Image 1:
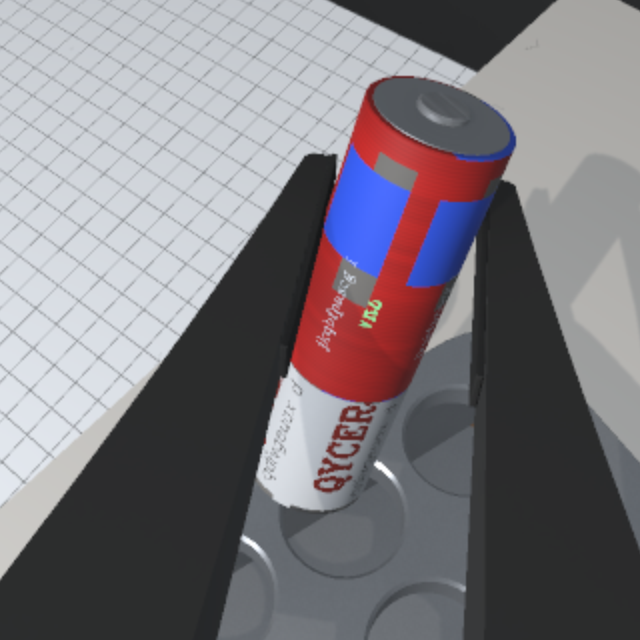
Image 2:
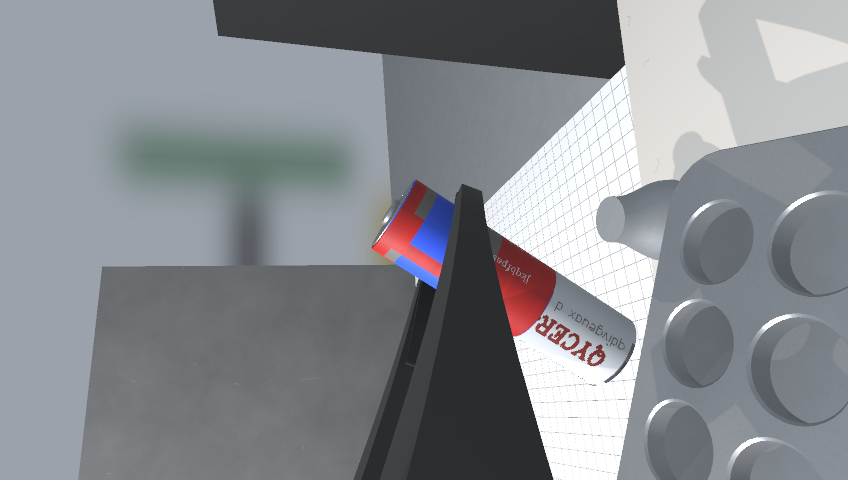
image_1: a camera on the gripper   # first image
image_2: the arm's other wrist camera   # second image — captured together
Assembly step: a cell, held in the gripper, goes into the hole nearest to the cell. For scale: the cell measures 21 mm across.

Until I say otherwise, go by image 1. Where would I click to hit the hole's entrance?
(344, 512)
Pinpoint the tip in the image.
(307, 463)
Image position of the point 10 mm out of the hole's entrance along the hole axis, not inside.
(347, 491)
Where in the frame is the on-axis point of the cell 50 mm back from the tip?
(396, 233)
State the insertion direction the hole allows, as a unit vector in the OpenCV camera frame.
[-0.07, 0.64, 0.76]
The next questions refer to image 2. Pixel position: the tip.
(608, 351)
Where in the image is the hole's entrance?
(694, 342)
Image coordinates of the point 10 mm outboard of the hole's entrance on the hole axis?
(666, 336)
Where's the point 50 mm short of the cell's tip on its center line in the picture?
(457, 254)
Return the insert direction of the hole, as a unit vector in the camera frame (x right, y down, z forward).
[0.94, 0.22, 0.27]
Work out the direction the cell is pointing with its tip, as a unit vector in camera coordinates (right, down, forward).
[0.84, 0.53, 0.14]
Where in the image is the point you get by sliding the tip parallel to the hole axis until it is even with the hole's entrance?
(682, 365)
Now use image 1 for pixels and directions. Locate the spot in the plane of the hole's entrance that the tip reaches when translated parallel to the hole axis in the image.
(304, 520)
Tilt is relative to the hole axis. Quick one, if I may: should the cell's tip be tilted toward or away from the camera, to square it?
Away
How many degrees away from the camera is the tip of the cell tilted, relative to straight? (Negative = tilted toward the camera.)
-17°
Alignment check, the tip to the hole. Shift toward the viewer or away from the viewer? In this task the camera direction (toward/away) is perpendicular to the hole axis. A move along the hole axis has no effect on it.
Away
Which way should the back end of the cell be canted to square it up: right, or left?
It should be canted left.
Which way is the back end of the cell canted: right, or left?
It's canted right.
